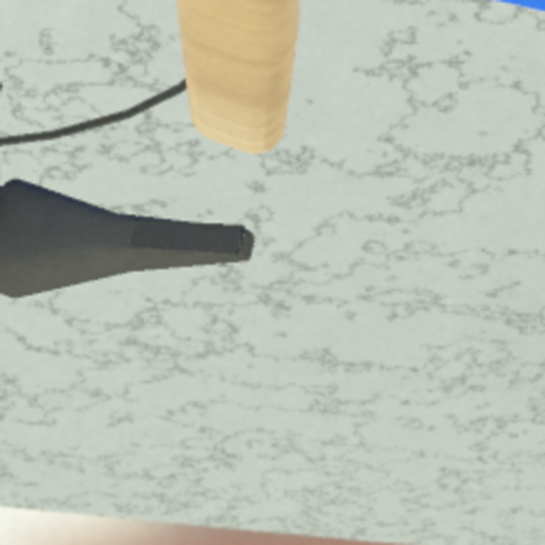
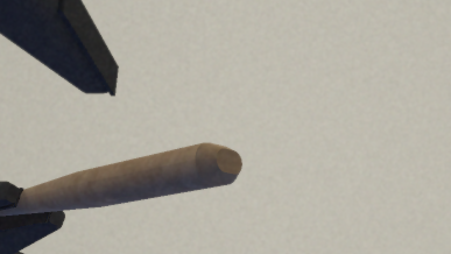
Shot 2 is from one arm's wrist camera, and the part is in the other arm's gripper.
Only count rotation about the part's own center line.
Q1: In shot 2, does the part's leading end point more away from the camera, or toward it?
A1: toward
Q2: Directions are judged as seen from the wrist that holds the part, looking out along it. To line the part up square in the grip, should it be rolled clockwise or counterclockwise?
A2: counterclockwise
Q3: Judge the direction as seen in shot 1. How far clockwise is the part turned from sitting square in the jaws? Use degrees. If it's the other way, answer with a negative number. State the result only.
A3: 21
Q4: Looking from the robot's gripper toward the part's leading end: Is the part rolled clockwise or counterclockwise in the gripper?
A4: clockwise
